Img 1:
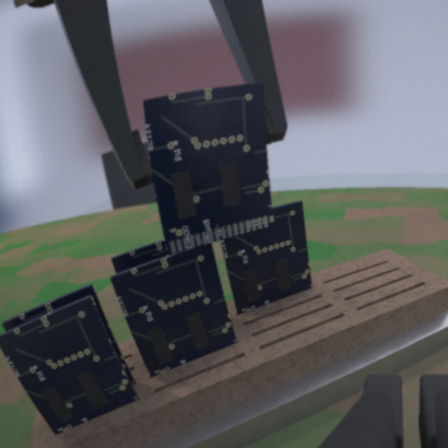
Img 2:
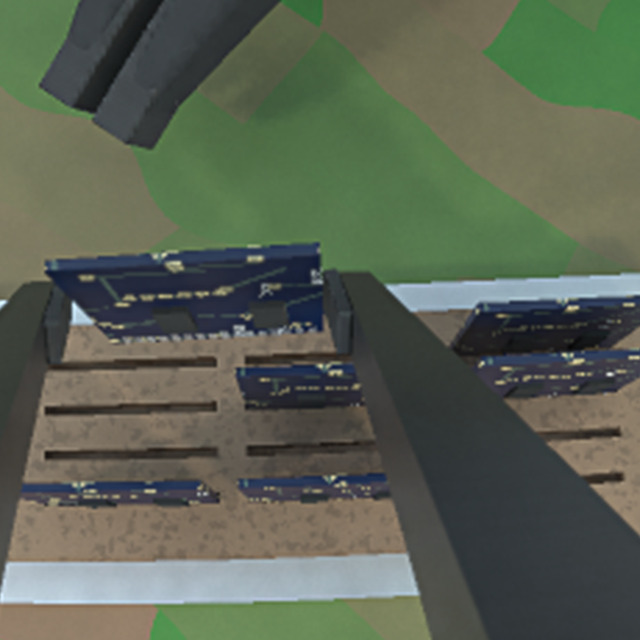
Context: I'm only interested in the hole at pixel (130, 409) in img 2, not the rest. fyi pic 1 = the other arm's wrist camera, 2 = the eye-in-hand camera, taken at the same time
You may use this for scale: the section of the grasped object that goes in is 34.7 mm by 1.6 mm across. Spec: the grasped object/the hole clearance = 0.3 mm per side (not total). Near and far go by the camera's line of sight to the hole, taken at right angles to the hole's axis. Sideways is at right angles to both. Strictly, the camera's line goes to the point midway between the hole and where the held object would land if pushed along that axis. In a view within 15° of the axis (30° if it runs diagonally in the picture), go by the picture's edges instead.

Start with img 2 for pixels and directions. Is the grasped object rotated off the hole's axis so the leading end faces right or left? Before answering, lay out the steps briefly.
Leading end at (218, 333)
30 mm back along its center line: (195, 287)
If it were straight, that would be at (201, 288)
The difference has a component of 6.7 px left
At about 7.29 px/mm, that's 6.7 / 7.29 = 0.9 mm
Its tail end leans asin(0.9 / 30) = 2° that way, so its leading end points right
Answer: right
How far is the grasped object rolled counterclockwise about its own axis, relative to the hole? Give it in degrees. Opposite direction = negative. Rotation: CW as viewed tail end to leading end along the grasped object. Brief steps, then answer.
Across its leading end, its midline runs from (114, 339) to (324, 327)
Matched to the hole, that would run from (114, 338) to (324, 328)
So it's rolled about 1° counterclockwise
Answer: 1
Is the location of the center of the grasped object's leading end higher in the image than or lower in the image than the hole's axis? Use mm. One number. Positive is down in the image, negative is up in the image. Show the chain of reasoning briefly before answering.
Leading end at (218, 333), hole at (130, 409)
Gap along the axis ≈ 41.1 mm
Pushed straight in, it lands at (233, 375)
Its miss has a component of 32.6 px up in the image
Scale that way ≈ 4.92 px/mm
Offset = 32.6 / 4.92 = 6.6 mm
Answer: -6.6
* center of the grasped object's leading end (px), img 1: (221, 239)
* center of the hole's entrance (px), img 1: (293, 319)
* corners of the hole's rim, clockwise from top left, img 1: (250, 334), (331, 303), (334, 305), (252, 337)
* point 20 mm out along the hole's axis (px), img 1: (285, 272)
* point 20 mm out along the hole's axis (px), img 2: (113, 394)
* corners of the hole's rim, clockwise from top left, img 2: (44, 405), (217, 401), (217, 411), (44, 416)
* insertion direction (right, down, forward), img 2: [0.07, 0.26, 0.96]
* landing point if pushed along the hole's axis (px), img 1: (247, 347)
